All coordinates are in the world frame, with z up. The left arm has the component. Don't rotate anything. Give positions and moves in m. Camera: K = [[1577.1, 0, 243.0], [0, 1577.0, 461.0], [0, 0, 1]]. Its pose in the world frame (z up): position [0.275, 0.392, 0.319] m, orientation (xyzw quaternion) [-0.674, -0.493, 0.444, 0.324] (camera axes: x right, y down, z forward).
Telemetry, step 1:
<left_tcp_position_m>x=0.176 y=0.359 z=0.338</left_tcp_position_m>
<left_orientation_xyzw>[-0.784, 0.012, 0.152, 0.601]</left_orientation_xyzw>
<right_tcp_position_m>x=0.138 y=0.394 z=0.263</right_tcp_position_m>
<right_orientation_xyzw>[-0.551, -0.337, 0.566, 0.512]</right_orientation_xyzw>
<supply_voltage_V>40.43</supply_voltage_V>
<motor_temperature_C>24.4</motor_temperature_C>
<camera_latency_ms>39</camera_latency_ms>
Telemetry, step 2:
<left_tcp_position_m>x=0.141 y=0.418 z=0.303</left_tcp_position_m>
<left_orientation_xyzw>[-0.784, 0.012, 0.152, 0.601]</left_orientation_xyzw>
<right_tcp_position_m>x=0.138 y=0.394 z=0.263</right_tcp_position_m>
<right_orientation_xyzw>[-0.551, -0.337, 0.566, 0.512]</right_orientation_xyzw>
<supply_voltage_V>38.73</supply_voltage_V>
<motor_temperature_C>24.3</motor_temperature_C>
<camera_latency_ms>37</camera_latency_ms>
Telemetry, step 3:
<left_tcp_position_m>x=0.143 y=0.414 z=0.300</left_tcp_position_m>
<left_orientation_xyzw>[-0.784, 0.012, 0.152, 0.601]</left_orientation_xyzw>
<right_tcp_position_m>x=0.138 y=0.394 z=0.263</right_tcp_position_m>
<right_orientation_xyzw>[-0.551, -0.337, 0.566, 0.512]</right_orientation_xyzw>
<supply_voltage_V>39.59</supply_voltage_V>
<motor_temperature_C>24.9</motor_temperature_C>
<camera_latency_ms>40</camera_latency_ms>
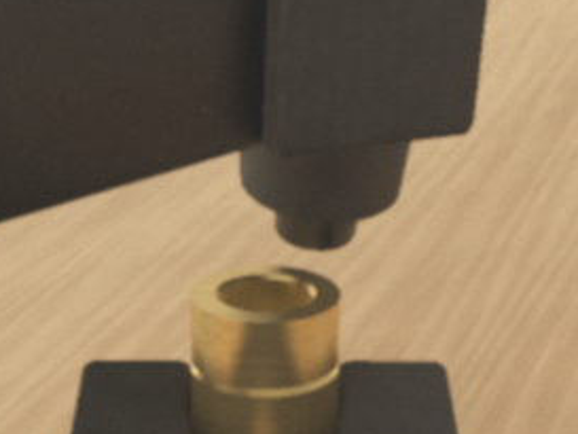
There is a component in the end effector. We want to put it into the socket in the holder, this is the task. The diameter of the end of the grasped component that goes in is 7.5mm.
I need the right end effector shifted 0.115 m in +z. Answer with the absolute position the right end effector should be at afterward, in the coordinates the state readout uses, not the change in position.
x=0.138 y=0.394 z=0.378
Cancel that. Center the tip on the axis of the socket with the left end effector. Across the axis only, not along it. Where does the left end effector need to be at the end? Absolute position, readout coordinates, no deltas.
x=0.153 y=0.408 z=0.301
